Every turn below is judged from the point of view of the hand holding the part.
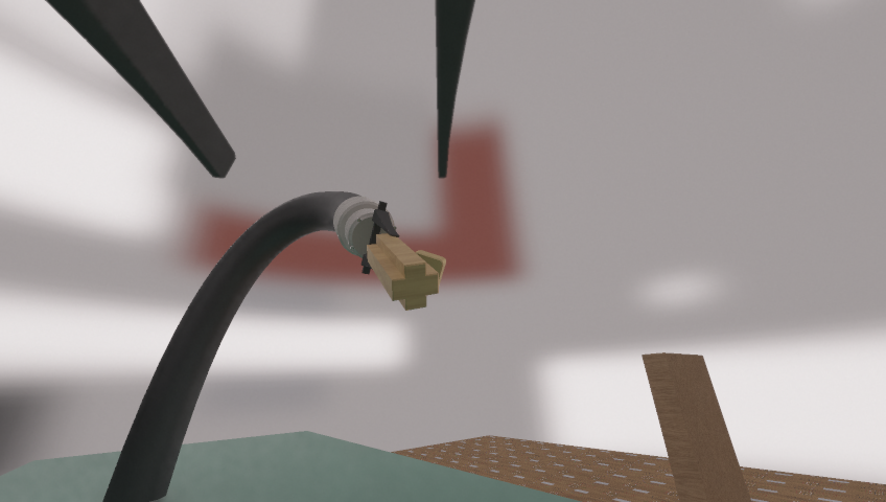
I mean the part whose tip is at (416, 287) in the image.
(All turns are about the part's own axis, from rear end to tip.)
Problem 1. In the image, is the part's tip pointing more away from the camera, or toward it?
Toward
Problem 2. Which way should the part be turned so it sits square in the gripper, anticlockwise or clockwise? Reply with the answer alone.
Anticlockwise
